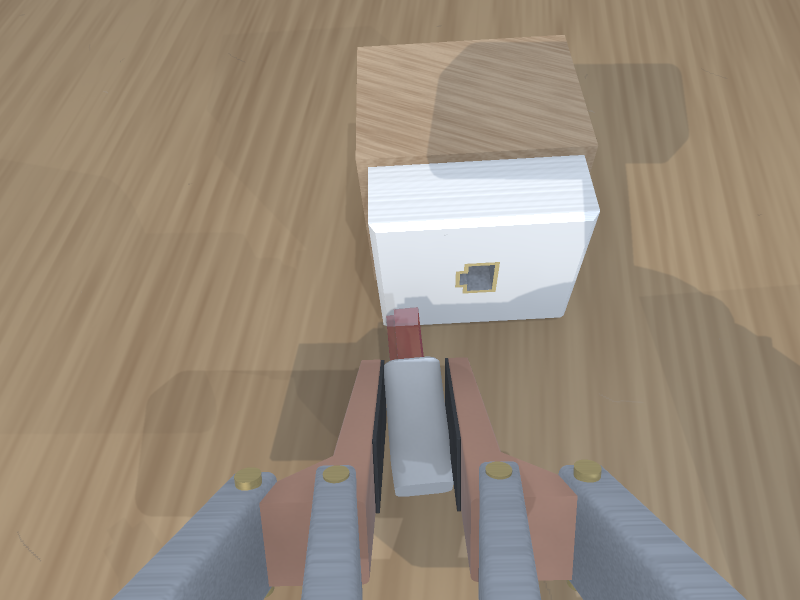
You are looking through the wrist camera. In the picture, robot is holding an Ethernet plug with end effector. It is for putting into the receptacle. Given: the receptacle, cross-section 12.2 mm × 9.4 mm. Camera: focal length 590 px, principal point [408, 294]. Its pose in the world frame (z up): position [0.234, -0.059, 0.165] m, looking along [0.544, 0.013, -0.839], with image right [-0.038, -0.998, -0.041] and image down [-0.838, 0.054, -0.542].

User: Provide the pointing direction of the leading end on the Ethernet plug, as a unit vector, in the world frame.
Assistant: [1.00, 0.05, 0.07]
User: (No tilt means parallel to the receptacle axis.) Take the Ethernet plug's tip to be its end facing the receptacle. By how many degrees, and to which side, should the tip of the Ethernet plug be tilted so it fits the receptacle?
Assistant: 3° to the right
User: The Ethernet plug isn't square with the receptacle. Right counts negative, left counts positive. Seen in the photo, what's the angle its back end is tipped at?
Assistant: -3°
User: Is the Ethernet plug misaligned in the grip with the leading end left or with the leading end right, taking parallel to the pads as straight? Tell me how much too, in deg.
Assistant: Left, 4°
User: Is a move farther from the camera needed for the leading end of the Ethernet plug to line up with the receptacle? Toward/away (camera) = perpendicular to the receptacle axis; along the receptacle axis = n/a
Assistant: No
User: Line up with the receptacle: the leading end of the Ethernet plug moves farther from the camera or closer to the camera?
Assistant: Closer
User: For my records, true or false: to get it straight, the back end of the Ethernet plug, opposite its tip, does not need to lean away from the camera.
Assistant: True
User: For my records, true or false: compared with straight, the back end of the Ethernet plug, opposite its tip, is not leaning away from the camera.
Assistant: False
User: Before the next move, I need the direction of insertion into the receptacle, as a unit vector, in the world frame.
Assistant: [1.00, 0.00, 0.00]
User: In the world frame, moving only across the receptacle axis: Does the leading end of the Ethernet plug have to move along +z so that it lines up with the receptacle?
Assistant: Yes
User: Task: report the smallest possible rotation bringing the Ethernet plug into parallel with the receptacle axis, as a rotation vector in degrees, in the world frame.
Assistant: [0, 4, -3]
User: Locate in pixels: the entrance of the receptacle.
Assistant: [480, 278]
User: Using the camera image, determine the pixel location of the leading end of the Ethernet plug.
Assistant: [406, 317]
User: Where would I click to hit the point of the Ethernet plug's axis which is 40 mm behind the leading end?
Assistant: [421, 462]
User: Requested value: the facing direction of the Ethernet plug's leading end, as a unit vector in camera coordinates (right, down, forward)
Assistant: [-0.09, -0.87, 0.49]
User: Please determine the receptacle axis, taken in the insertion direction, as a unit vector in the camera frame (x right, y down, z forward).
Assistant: [-0.04, -0.84, 0.54]
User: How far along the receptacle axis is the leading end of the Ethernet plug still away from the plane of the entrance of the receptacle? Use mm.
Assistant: 8.4 mm
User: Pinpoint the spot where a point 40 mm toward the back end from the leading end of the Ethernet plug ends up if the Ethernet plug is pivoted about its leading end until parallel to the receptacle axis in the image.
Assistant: [412, 460]
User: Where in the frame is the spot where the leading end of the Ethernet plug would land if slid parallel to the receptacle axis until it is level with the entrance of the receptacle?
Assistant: [405, 292]
